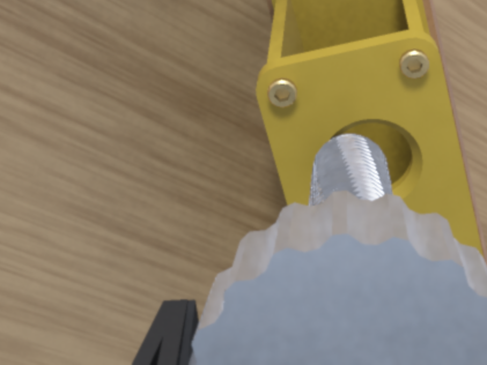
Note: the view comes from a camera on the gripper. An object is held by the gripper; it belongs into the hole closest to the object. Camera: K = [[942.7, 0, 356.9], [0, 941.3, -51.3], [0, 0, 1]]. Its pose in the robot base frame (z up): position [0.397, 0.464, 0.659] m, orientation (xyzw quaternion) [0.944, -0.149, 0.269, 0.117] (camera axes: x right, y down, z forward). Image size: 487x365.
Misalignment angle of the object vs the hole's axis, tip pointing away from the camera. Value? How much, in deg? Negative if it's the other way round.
15
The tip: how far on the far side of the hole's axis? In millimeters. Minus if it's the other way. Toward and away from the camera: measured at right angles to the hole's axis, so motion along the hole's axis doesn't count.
-0.4
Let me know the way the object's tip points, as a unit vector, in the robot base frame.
[0.47, -0.26, -0.84]
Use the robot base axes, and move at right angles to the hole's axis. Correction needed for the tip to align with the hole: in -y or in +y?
-y
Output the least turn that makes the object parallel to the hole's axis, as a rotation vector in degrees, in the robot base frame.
[13, -3, 8]
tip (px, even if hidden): (349, 169)
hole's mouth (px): (371, 164)
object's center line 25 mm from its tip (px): (351, 206)
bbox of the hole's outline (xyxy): [330, 127, 413, 200]
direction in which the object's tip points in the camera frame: [-0.02, -0.04, 1.00]
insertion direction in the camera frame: [-0.03, -0.30, 0.95]
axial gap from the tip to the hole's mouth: 2.1 mm
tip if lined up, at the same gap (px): (372, 169)
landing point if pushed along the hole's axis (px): (349, 164)
